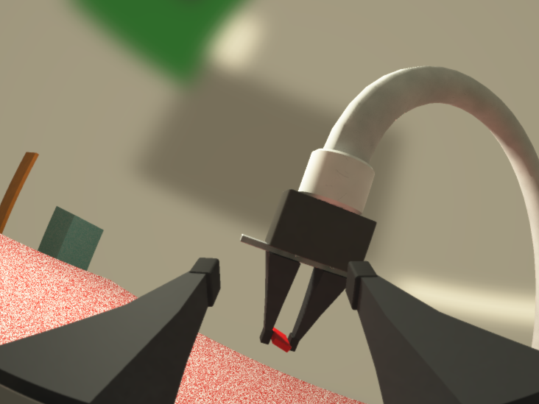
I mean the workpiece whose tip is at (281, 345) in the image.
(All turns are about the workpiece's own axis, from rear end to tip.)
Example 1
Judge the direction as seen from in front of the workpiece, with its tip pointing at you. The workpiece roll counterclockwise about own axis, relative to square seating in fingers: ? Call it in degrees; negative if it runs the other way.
-17.7
